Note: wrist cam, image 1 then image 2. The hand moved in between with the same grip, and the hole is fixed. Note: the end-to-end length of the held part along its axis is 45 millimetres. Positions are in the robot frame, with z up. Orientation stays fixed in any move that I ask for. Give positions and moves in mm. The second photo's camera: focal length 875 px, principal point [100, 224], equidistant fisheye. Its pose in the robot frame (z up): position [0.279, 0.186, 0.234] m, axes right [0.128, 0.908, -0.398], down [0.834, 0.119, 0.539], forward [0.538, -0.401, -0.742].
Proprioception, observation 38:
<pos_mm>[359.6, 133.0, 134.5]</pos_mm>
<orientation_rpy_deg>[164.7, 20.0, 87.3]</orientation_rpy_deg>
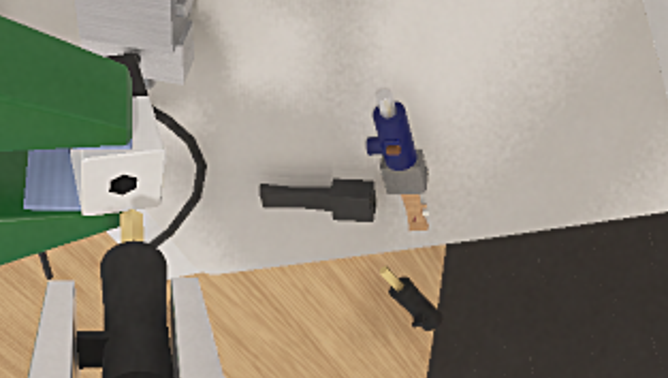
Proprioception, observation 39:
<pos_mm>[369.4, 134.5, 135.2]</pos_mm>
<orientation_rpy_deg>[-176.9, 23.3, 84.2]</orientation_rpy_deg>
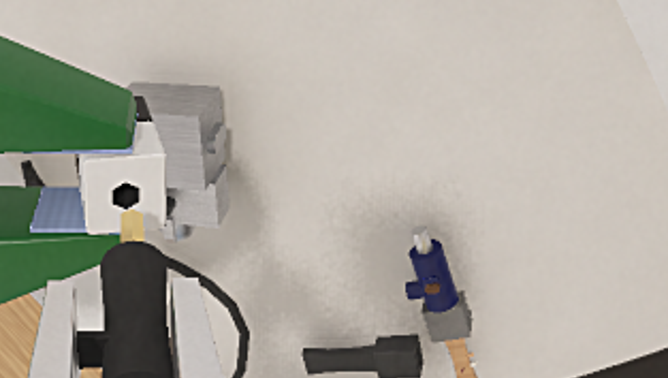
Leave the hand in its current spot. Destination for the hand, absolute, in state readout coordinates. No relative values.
[369.4, 134.5, 135.2]
